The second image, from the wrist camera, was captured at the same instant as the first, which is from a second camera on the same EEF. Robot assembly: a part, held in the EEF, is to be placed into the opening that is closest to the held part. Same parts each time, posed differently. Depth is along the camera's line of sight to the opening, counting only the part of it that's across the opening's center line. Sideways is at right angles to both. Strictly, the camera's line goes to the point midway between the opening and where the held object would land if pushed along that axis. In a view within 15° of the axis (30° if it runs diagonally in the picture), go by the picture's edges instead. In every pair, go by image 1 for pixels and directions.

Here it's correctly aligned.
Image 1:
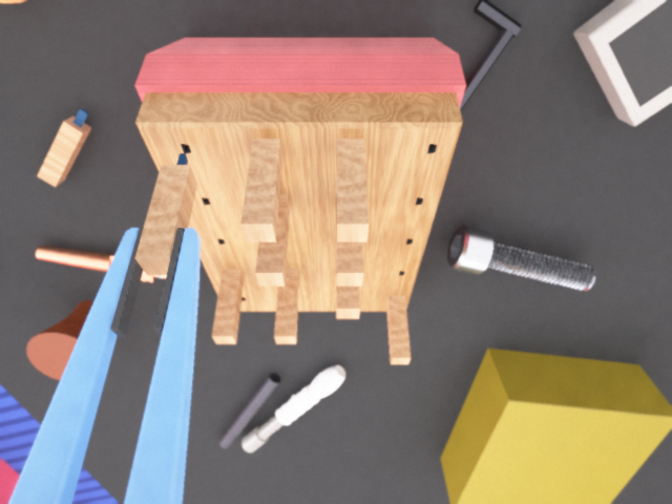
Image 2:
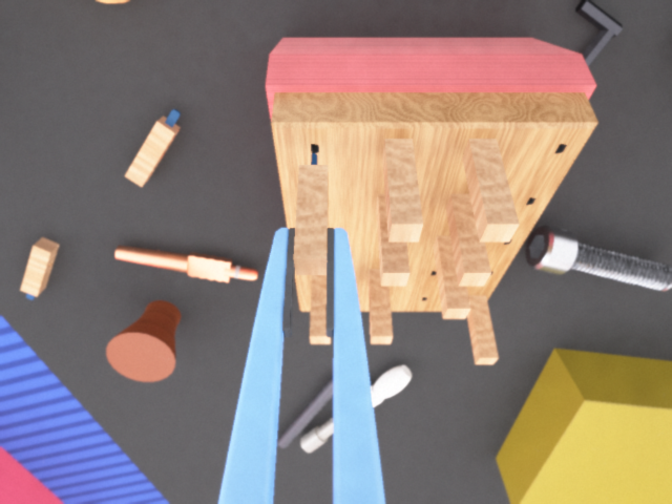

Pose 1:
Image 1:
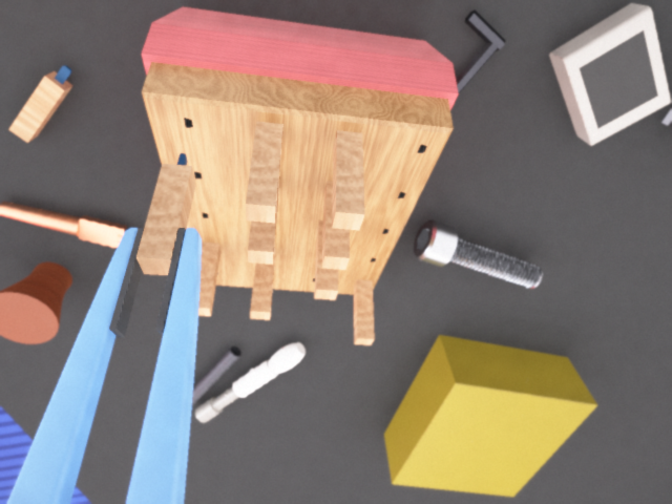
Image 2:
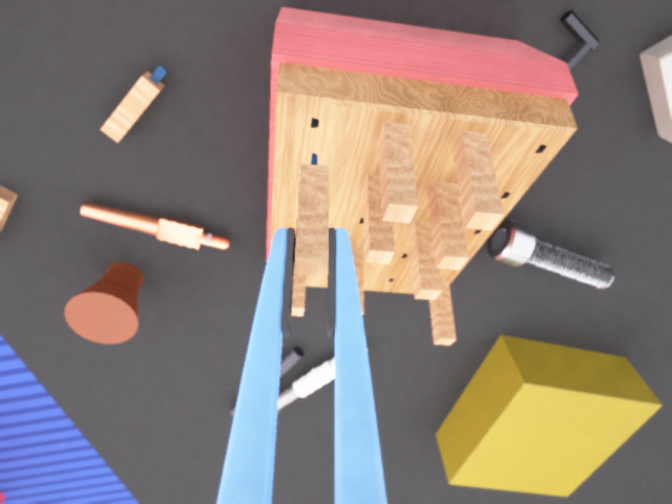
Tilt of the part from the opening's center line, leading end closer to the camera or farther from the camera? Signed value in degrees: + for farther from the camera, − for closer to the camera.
2.4
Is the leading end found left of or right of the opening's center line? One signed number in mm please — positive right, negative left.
1
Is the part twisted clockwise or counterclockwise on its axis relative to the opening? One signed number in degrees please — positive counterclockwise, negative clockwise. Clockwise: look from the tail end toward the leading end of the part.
1.2
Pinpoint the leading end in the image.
[184, 156]
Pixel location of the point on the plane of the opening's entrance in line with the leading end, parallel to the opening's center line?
[190, 127]
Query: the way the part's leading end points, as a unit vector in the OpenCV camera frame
[0.00, -0.84, 0.54]

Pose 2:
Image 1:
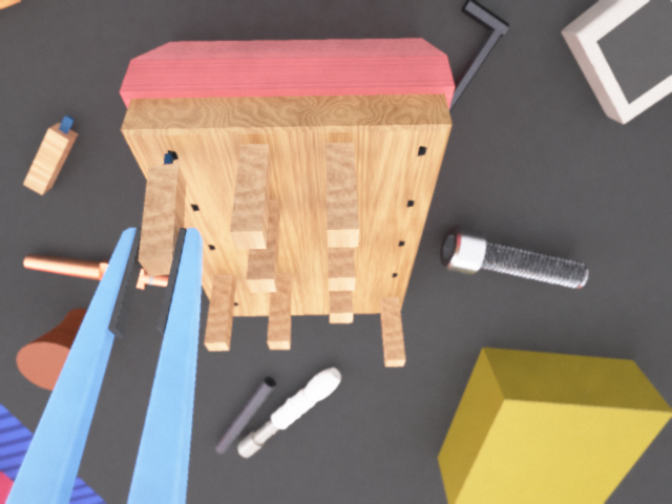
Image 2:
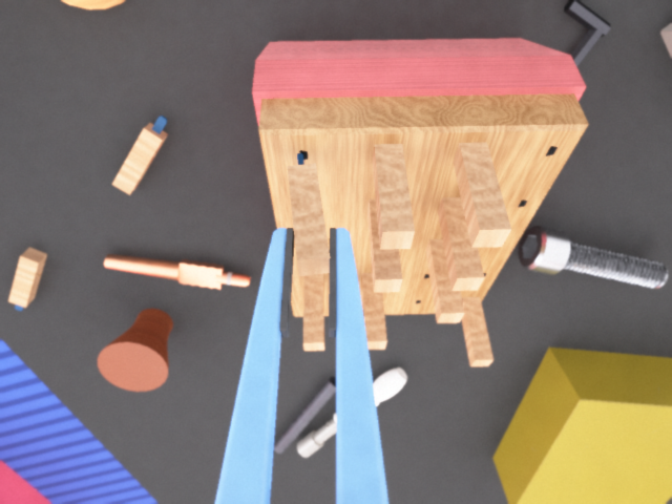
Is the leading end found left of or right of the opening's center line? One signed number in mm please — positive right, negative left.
-1
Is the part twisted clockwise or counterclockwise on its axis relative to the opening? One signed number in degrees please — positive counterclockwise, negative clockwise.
0.0
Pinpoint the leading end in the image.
[169, 156]
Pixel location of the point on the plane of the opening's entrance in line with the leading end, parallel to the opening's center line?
[169, 155]
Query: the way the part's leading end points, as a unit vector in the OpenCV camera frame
[-0.13, -0.84, 0.52]

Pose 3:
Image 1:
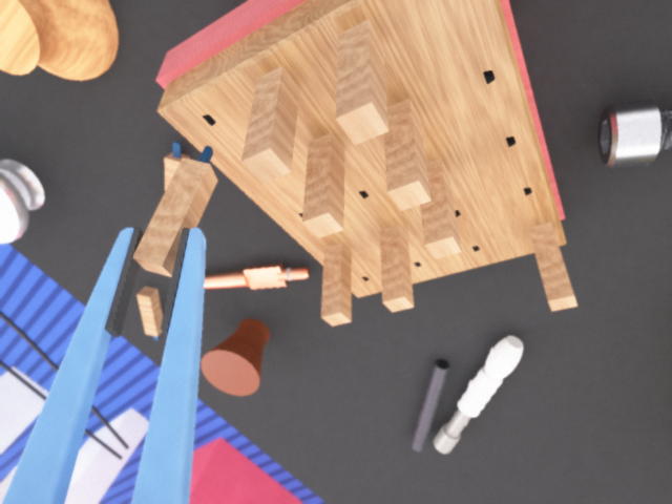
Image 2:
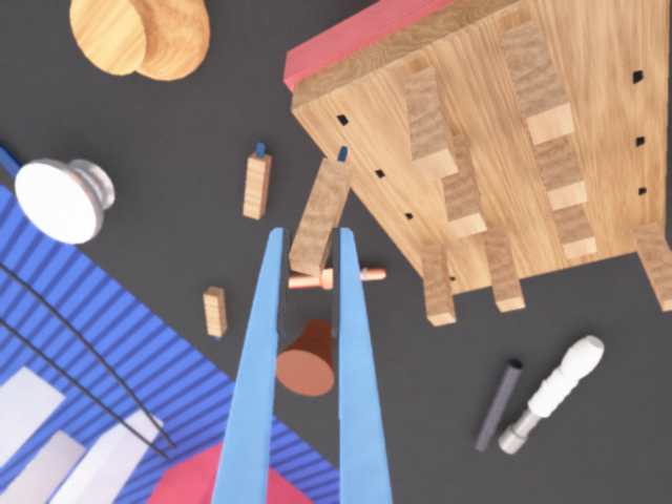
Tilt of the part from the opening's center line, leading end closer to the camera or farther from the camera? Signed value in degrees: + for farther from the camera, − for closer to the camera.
-16.4
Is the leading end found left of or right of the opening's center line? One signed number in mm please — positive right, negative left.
3
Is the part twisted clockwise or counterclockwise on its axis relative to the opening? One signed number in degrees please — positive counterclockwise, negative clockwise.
-29.9
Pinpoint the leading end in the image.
[210, 148]
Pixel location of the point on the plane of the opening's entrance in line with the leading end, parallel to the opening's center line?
[215, 130]
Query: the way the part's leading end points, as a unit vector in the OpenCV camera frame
[0.28, -0.88, 0.38]

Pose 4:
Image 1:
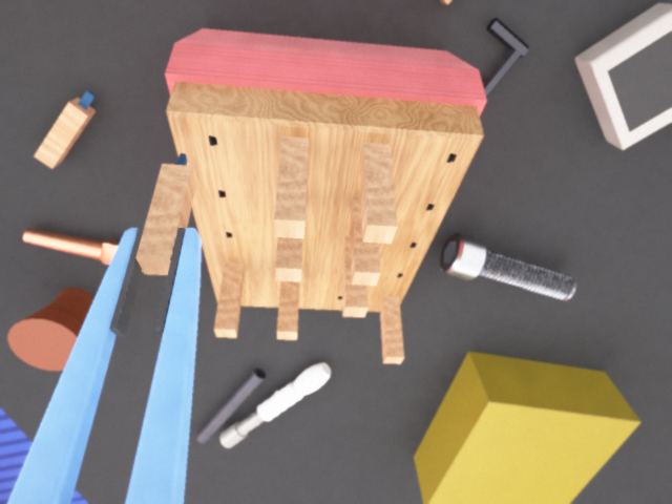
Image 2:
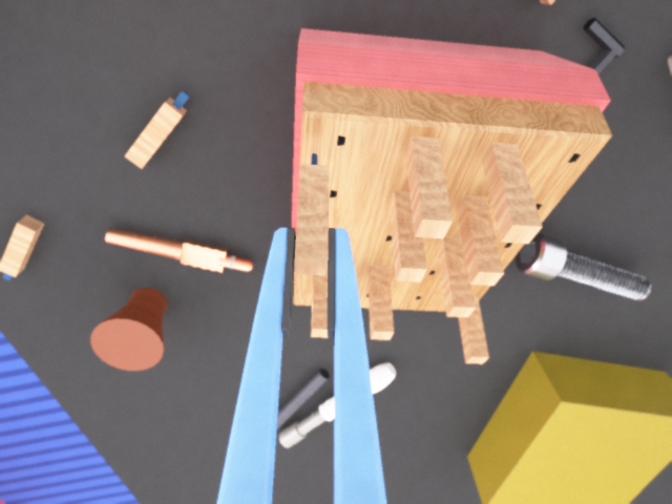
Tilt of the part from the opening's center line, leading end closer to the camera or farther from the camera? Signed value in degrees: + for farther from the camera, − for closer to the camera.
0.0
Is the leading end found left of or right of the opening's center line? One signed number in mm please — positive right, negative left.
-8
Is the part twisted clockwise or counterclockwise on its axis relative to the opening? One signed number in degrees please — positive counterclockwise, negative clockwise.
0.1
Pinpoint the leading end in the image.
[184, 156]
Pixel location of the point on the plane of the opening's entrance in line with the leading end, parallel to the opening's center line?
[187, 143]
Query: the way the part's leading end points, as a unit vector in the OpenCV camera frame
[0.00, -0.84, 0.54]

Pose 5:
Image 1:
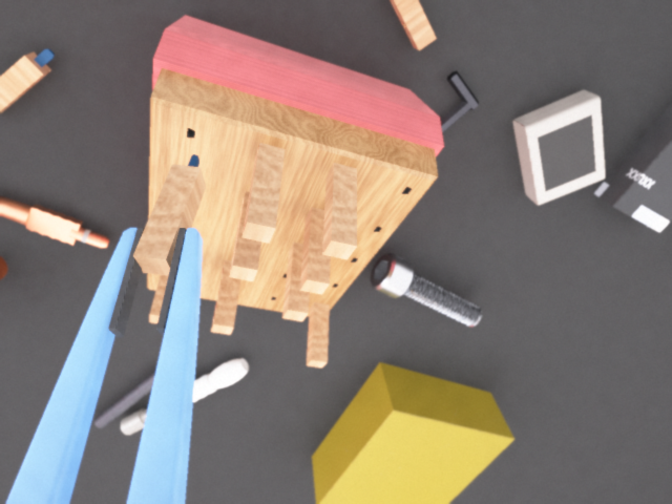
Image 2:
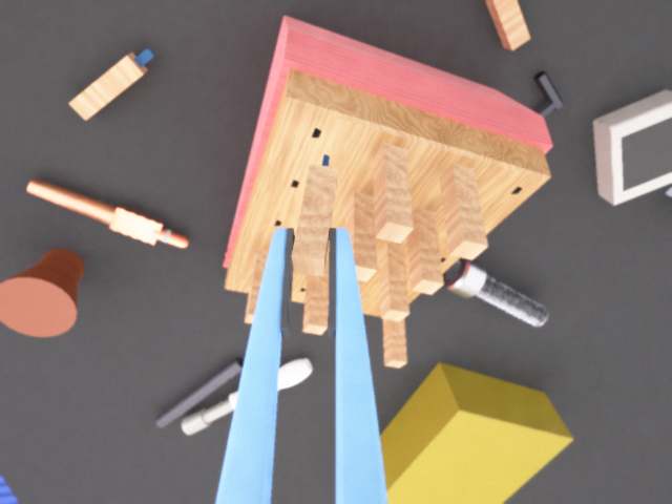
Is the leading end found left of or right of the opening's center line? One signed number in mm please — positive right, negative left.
4
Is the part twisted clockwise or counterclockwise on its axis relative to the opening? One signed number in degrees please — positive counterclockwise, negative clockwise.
16.8
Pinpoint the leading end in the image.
[196, 157]
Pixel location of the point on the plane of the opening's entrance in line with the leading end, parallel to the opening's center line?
[202, 135]
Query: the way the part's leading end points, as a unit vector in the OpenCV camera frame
[0.11, -0.83, 0.55]
